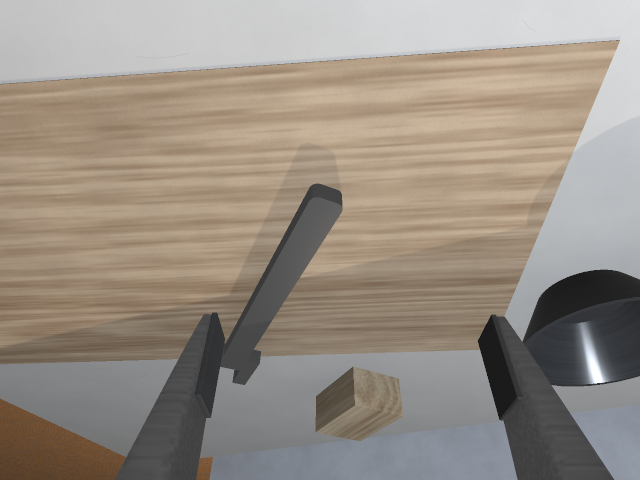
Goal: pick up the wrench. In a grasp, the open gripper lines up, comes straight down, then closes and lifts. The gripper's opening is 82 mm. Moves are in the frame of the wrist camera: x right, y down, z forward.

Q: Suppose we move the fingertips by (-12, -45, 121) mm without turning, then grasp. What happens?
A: It swings in the fingers, since they grip too far from its center of mass.

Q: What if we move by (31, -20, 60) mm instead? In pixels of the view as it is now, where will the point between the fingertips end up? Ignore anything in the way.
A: (411, 254)

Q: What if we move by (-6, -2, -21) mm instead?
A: (336, 334)

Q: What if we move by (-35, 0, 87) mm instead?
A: (272, 292)

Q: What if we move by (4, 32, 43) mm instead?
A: (355, 383)

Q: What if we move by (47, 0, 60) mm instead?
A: (445, 299)

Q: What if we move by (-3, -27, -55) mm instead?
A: (357, 240)

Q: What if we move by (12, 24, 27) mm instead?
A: (379, 376)
